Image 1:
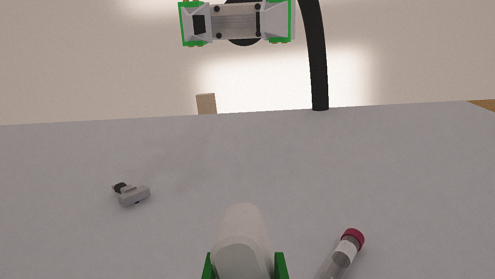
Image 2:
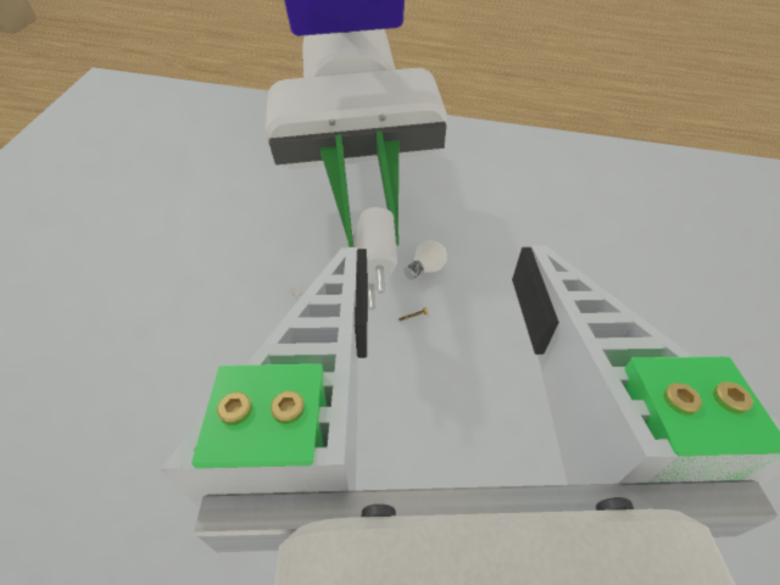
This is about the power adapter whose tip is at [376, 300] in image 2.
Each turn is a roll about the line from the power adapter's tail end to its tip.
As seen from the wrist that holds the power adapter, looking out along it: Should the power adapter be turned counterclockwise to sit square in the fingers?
No
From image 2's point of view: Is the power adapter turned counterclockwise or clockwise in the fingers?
Clockwise
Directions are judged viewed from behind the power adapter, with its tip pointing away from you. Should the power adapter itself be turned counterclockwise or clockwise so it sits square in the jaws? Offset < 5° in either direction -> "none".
Clockwise
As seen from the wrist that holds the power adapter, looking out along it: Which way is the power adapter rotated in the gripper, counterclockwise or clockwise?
Counterclockwise
